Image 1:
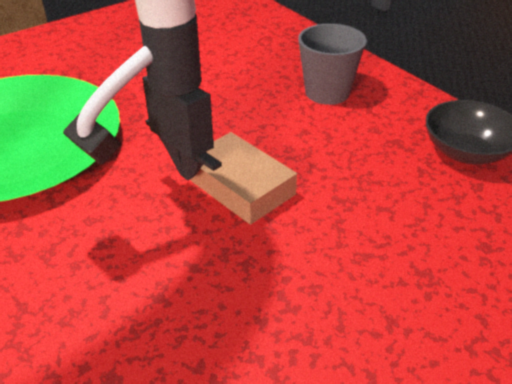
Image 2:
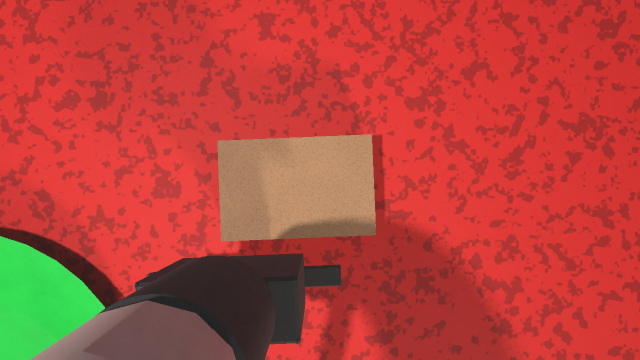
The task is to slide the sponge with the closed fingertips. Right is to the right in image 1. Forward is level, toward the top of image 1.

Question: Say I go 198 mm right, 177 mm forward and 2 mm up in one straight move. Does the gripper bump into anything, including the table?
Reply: Yes.
